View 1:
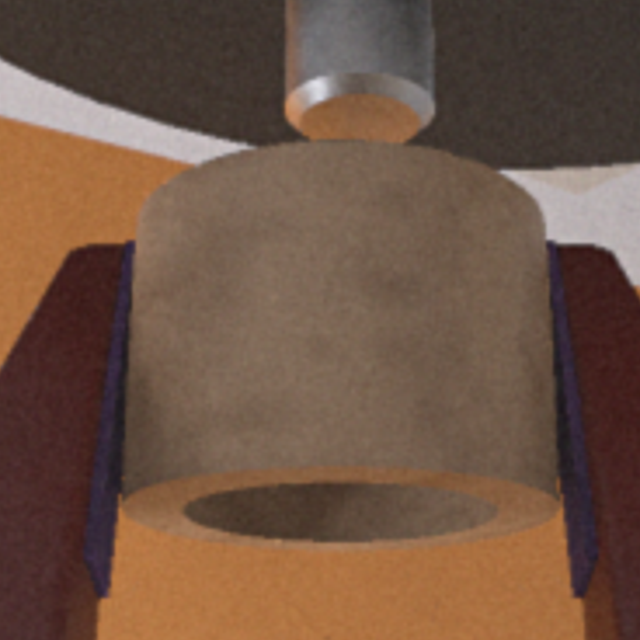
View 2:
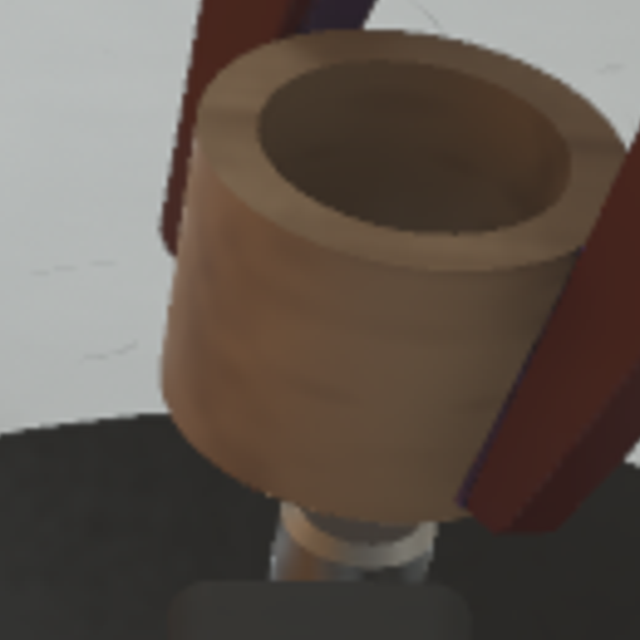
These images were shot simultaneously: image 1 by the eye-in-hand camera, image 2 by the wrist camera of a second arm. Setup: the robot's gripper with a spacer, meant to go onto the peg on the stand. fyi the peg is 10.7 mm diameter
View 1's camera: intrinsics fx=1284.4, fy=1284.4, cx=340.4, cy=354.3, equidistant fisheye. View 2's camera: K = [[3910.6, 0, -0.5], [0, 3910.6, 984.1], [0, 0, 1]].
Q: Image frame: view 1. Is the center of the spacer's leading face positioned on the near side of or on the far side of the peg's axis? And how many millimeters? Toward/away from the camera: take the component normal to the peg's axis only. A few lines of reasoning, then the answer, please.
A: View 1: leading end at [341, 231], peg at [359, 123]
View 2: leading end at [365, 397], peg at [360, 506]
Let g be the gap along the axis, d the offset away from view 1's camera, and s the offset to the right in view 1
s ≈ -1.3 mm
In view 1 it looks 7.4 mm out along the axis: 0.88 g + 0.47 d = 7.4
In view 2 it looks 7.2 mm out along the axis: 0.81 g - 0.43 d - 0.41 s = 7.2
Solving: g = 8.3 mm, d = 0.2 mm
=> Far side, 0.2 mm
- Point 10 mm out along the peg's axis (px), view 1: [360, 253]
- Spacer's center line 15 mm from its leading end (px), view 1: [340, 444]
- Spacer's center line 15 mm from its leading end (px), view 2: [402, 207]
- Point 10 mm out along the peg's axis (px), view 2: [384, 386]
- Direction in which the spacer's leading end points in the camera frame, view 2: [-0.09, 0.71, 0.70]
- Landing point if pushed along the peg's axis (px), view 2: [345, 496]
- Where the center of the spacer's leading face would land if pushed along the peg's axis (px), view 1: [341, 125]
